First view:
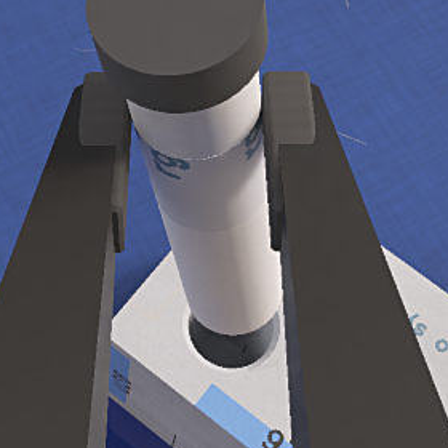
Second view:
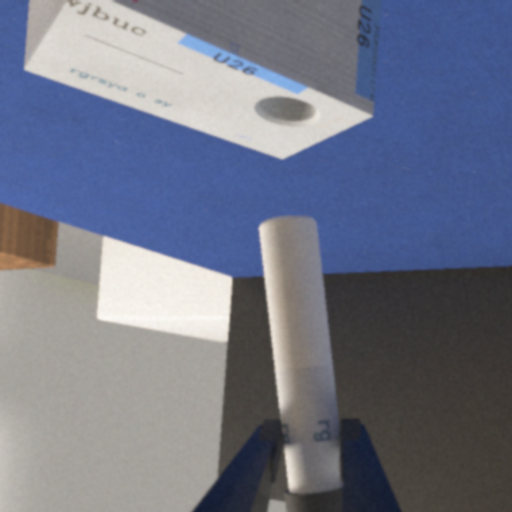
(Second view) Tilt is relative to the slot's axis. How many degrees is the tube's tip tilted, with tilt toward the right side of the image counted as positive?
-11°
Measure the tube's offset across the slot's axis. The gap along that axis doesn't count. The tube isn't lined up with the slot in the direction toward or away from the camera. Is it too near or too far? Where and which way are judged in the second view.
Too near
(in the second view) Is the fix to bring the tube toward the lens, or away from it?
Away from the lens, 4.9 mm.
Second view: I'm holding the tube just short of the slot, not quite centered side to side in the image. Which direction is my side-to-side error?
Rightward.
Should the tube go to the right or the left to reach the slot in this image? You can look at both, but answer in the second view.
The left
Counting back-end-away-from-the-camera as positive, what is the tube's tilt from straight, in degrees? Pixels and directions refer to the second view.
2 degrees
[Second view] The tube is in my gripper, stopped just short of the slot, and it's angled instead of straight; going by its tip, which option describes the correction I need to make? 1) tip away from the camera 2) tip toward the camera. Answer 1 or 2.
1
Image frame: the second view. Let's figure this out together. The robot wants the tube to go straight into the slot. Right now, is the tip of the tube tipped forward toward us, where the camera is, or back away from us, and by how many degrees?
Forward toward us, 2 degrees.
